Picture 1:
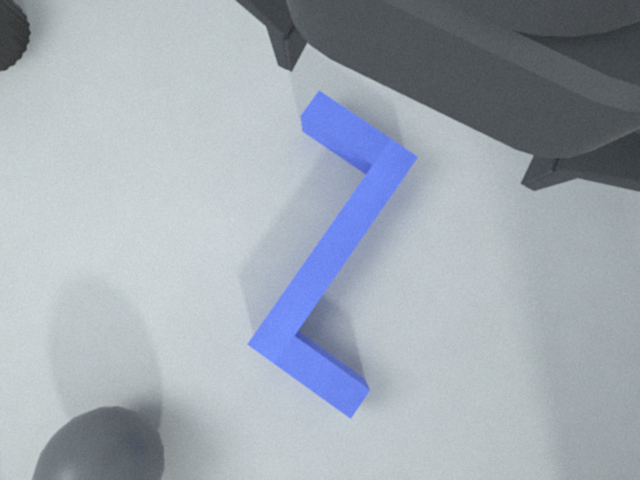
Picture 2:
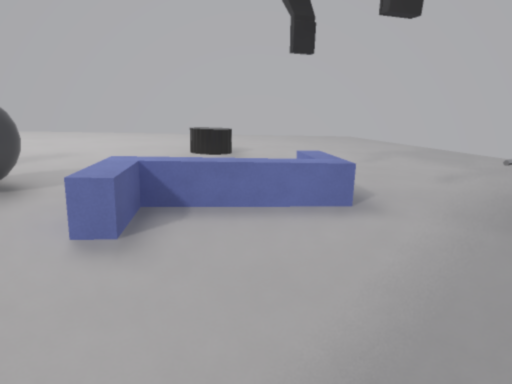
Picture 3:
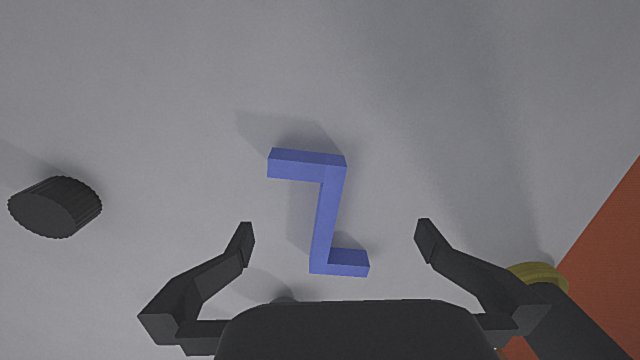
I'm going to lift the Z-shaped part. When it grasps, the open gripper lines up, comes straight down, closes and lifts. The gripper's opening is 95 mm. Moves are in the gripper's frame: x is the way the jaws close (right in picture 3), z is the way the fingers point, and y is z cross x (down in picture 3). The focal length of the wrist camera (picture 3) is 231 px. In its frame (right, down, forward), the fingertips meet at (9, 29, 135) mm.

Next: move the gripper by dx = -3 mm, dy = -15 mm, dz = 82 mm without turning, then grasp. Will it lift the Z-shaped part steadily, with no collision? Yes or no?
No

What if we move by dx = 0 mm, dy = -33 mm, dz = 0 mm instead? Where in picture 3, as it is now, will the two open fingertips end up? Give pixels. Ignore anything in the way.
(243, 182) and (427, 179)

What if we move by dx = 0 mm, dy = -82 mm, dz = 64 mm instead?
(257, 68) and (402, 66)
